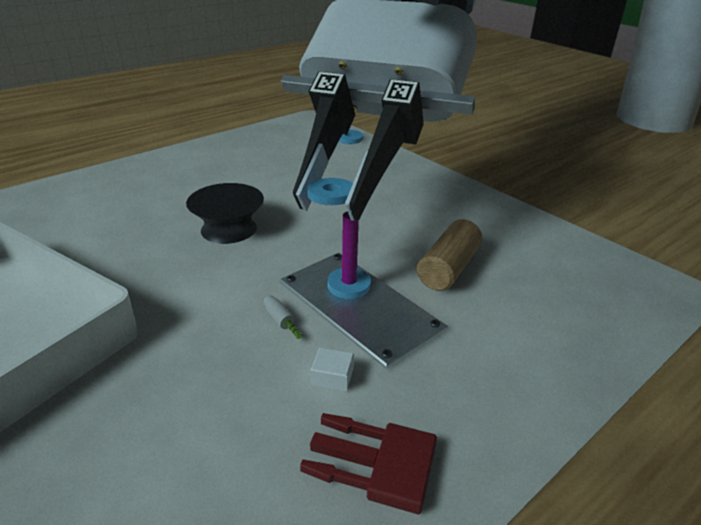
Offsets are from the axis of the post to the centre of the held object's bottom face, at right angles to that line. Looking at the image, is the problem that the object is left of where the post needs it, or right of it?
It's left of it.
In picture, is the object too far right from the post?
No
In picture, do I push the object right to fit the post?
Yes
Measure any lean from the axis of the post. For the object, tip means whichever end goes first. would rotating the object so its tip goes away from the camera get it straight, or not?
yes
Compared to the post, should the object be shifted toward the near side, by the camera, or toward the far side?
Toward the far side, 2.6 mm.
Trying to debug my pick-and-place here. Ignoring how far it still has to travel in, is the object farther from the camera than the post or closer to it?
Closer
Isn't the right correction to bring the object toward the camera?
No
